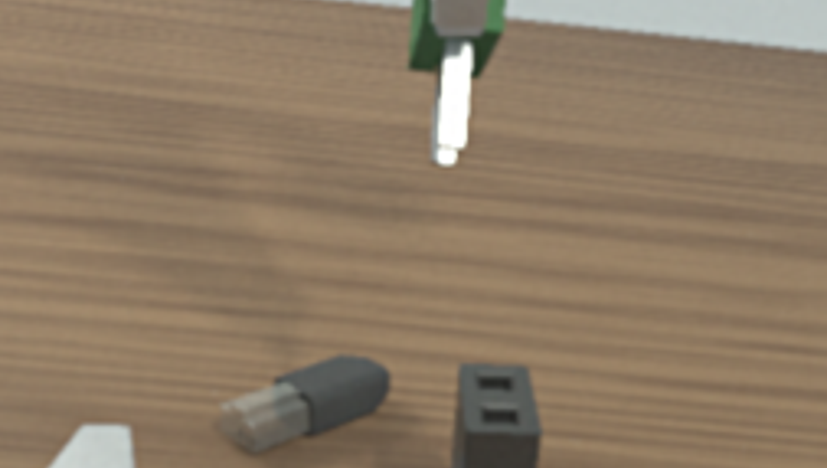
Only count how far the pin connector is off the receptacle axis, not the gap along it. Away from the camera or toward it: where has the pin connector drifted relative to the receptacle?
Away from it
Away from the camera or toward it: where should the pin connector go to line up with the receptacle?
Toward it
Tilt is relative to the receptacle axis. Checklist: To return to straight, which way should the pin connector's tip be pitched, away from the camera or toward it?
The tip should be pitched 30° away from the camera.
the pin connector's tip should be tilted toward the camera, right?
no
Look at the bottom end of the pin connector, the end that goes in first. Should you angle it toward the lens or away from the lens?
away
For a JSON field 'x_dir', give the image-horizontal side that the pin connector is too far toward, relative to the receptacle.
left
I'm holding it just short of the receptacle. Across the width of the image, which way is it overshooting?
To the left.
